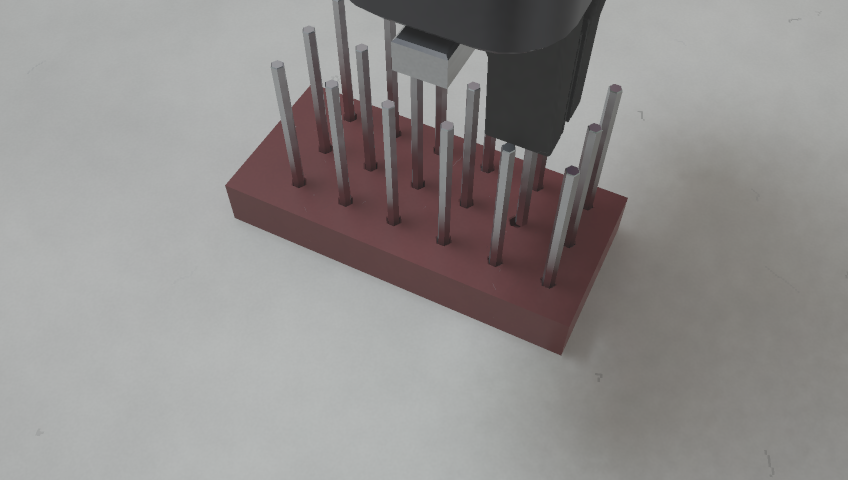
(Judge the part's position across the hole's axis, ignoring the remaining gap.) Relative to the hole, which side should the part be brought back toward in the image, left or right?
Left
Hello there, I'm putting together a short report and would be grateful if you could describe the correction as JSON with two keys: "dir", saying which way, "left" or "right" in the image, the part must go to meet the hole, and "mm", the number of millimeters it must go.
{"dir": "left", "mm": 1.3}
